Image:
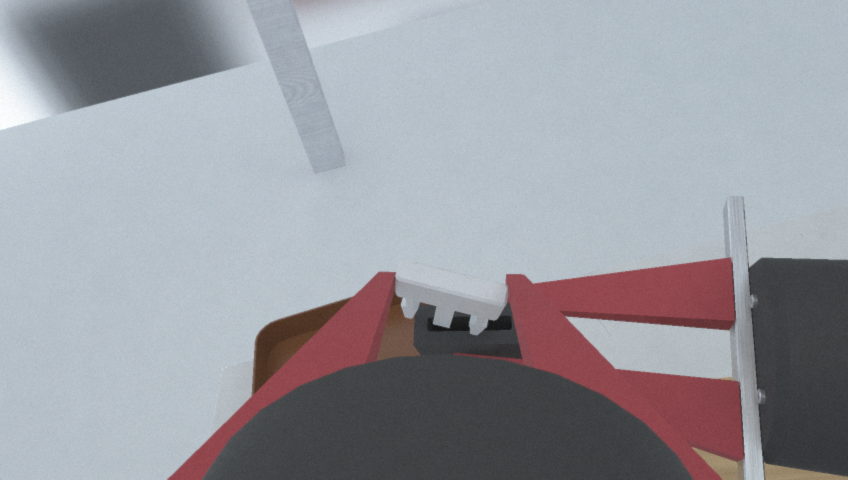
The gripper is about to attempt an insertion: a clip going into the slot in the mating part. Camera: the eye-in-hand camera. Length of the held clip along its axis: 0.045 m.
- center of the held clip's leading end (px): (442, 320)
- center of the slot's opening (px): (468, 323)
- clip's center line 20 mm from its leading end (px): (446, 304)
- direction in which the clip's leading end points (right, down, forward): [-0.05, 0.44, 0.90]
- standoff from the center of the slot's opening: 0.005 m
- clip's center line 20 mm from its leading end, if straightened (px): (434, 304)
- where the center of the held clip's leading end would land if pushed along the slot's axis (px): (443, 323)
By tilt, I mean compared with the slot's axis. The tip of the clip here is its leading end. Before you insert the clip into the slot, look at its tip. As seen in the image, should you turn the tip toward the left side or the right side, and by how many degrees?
The right side, 12 degrees
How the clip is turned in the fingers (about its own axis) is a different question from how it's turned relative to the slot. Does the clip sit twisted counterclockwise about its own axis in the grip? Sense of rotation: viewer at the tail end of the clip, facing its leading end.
no
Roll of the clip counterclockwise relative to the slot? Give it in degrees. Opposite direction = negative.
-12
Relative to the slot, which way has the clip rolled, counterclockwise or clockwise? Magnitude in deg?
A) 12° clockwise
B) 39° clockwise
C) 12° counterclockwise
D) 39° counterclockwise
A
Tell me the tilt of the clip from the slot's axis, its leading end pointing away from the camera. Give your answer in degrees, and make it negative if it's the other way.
6
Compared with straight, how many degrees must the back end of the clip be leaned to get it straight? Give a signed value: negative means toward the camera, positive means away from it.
+6°
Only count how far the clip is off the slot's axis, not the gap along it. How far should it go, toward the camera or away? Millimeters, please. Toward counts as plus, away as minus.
+4 mm
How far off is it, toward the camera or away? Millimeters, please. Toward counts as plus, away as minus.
-4 mm
